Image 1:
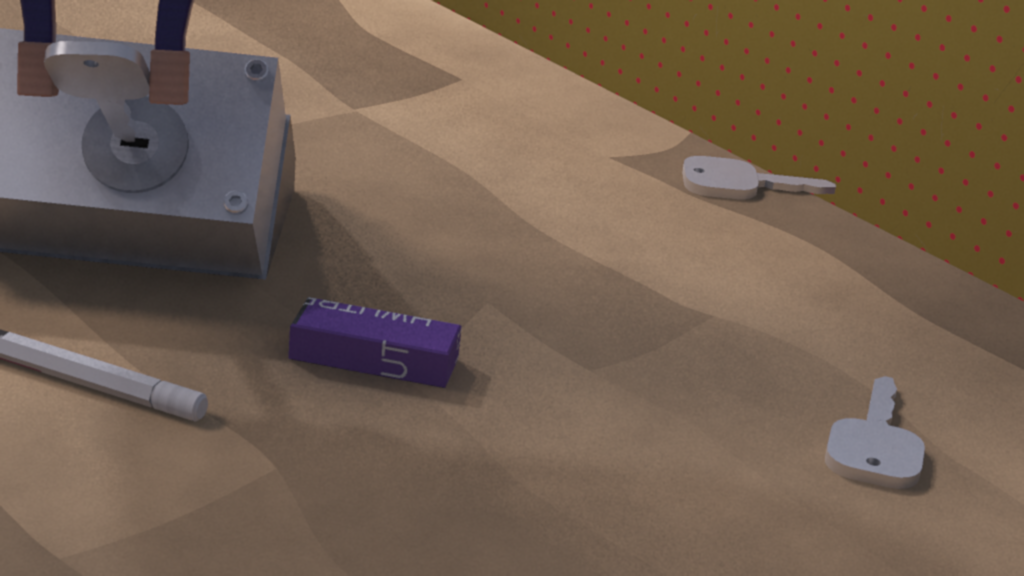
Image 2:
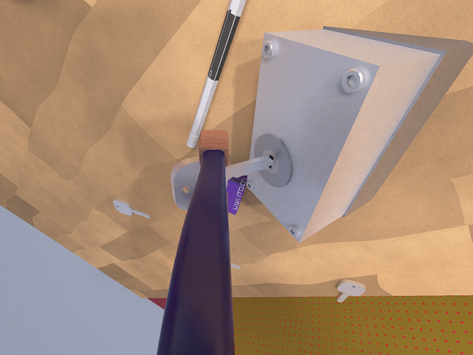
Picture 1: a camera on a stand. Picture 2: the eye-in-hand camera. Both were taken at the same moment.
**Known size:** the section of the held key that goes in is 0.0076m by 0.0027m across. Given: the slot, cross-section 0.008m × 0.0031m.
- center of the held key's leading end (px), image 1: (130, 137)
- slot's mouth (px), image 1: (134, 142)
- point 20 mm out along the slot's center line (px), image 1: (125, 110)
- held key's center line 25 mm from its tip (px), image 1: (111, 97)
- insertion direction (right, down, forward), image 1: [-0.05, 0.36, 0.93]
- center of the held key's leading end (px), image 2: (271, 161)
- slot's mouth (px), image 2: (270, 161)
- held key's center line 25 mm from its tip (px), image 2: (231, 173)
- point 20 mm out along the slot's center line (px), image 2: (239, 173)
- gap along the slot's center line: 1 mm
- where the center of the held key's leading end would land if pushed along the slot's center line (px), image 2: (272, 161)
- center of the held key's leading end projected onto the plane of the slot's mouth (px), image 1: (131, 138)
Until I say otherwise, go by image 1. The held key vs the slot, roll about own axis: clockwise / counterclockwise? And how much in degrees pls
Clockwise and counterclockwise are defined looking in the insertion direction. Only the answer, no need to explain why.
counterclockwise, 3°
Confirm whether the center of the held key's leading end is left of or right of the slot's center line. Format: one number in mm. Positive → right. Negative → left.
-1
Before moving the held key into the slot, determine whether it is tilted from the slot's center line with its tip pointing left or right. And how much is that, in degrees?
right, 4°
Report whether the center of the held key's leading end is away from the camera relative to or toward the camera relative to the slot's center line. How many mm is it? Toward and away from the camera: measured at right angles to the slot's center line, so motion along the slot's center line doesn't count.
away, 2 mm
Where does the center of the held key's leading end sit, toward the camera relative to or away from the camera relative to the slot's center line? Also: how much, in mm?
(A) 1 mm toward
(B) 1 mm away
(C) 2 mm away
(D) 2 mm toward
C
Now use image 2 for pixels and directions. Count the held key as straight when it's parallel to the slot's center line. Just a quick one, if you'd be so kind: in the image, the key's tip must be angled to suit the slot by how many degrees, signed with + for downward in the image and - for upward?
-4°
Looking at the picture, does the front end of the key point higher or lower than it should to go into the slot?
lower
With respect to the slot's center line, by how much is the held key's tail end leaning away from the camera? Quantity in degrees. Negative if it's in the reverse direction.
-2
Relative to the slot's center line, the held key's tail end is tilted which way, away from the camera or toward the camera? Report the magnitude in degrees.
toward, 2°
